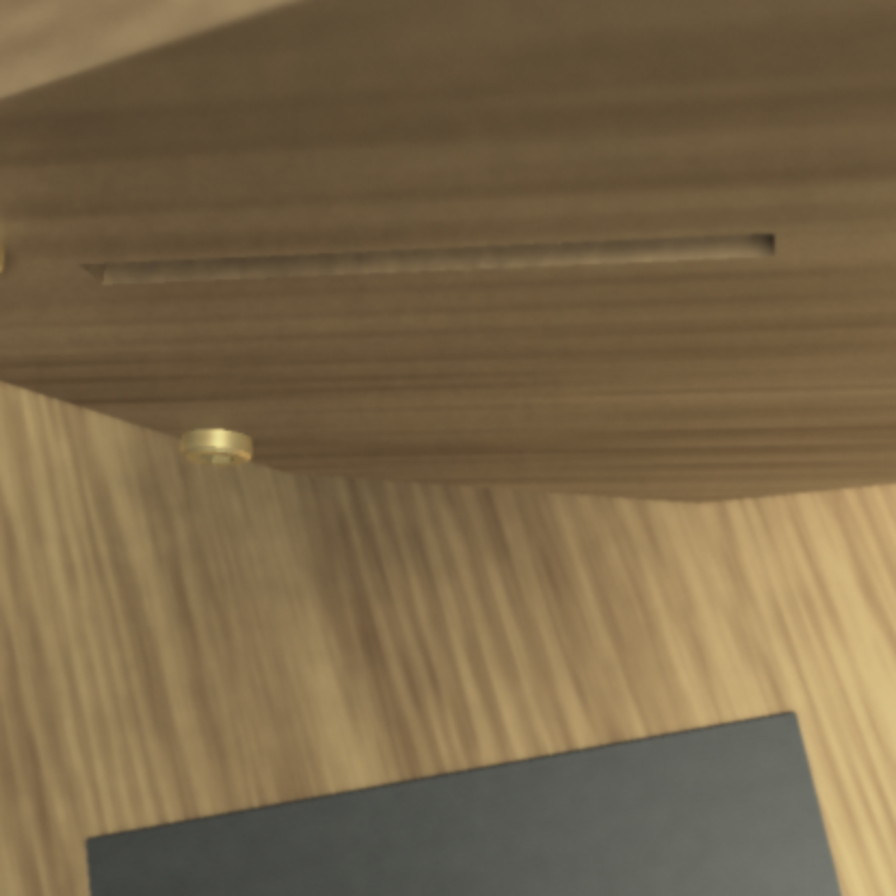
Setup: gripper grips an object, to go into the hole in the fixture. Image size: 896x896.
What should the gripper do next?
Swing the object's tail end 11 deg left and 3 deg away from the camera, pivoting on its leading end. Roll it 10 deg counterclockwise, as seen from its tail end. Shift the object 2.9 mm left and 8.6 mm towards the camera. Then guide it straight in.

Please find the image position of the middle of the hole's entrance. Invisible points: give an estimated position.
[417, 260]

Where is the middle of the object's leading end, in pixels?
[443, 775]

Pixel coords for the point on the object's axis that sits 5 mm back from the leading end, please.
[456, 856]

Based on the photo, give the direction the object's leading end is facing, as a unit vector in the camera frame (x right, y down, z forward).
[-0.17, -0.91, 0.38]

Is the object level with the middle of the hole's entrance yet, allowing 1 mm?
no

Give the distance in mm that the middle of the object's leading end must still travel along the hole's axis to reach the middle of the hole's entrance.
32.5 mm

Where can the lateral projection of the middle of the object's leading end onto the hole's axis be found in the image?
[397, 766]

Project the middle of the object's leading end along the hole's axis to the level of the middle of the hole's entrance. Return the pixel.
[458, 303]

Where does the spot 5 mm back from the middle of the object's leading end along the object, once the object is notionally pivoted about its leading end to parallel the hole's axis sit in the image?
[441, 857]
